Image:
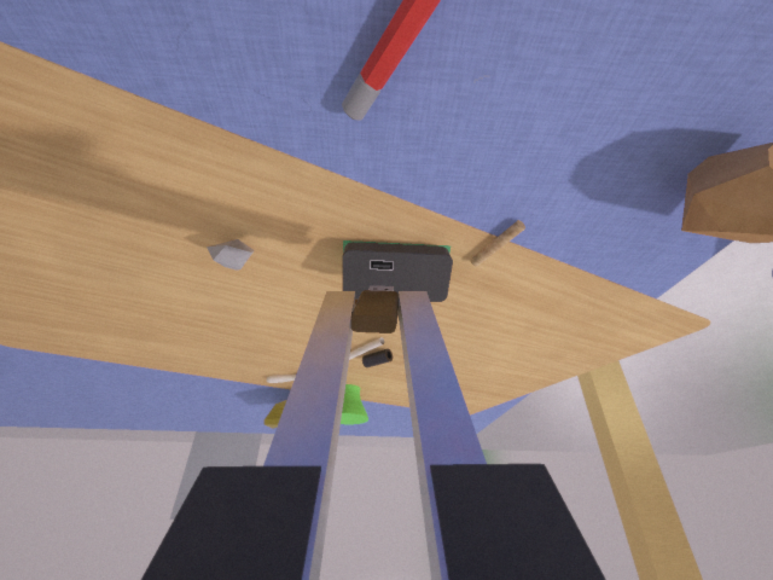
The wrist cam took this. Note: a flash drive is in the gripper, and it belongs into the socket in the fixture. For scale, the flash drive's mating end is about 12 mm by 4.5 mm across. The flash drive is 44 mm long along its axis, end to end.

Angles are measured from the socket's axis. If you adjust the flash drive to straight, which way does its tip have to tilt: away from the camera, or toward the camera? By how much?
Toward the camera, 11 degrees
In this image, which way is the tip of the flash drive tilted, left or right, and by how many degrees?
Right, 4 degrees
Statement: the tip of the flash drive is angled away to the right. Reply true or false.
true
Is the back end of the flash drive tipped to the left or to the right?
left
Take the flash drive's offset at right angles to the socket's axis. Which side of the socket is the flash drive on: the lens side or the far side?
the far side
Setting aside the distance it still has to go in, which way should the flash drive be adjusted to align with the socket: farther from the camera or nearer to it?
Nearer
